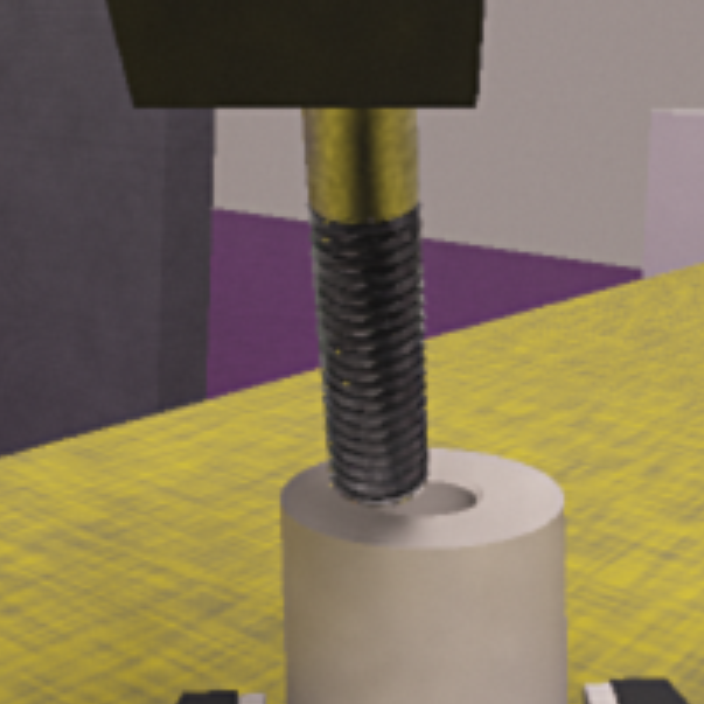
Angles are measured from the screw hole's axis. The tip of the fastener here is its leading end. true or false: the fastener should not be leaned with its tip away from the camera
true
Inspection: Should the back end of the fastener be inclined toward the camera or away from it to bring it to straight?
The back end should be inclined 21° away from the camera.
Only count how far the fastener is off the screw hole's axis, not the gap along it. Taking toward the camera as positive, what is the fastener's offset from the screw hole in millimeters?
7.5 mm
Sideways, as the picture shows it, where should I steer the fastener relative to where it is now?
Further right
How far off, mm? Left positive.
2.5 mm
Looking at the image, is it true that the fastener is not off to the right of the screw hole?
Yes
